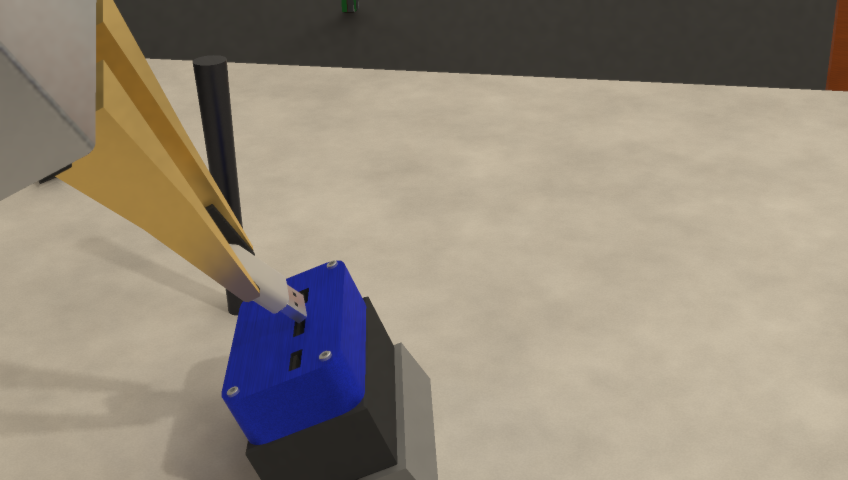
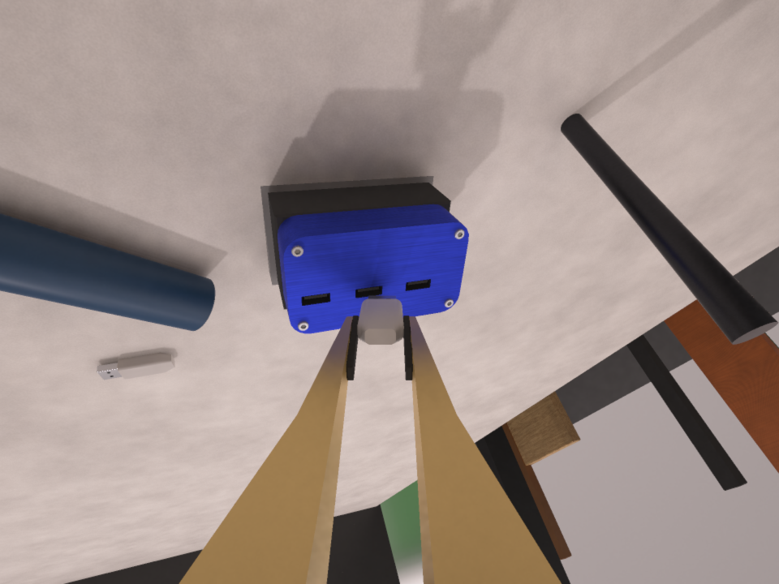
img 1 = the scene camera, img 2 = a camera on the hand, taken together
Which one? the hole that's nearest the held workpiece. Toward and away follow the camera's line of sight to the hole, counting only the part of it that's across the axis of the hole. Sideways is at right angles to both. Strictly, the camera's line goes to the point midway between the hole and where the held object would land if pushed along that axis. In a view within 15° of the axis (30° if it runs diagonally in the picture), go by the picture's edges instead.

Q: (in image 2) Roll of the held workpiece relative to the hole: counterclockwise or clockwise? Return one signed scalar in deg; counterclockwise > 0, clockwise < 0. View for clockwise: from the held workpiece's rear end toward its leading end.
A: 0

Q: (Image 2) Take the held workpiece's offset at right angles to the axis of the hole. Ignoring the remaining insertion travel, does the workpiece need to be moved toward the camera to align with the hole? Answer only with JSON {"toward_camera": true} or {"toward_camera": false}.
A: {"toward_camera": true}

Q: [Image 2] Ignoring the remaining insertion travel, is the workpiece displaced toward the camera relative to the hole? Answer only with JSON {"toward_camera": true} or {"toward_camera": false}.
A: {"toward_camera": false}

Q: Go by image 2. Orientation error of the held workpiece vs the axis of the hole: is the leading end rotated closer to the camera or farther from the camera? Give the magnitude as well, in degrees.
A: 24 deg farther

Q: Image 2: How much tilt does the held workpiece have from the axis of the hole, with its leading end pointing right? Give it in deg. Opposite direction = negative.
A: 9

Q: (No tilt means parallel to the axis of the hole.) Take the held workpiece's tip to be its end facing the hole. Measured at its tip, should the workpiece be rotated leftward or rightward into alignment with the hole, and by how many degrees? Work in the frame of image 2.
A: Leftward, 9°
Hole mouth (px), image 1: x=299, y=327
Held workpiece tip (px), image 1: x=301, y=309
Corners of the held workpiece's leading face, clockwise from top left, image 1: x=295, y=301, x=303, y=295, x=307, y=317, x=299, y=324
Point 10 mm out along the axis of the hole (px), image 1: x=287, y=306
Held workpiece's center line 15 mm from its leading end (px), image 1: x=273, y=291
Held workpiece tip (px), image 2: x=382, y=300
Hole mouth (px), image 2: x=369, y=291
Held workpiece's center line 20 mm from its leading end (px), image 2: x=381, y=315
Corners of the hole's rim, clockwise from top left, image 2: x=355, y=289, x=382, y=285, x=382, y=294, x=355, y=298
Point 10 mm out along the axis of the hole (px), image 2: x=375, y=304
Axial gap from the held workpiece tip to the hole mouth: 4 mm
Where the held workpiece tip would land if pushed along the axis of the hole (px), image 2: x=379, y=295
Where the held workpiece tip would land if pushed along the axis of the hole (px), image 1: x=306, y=318
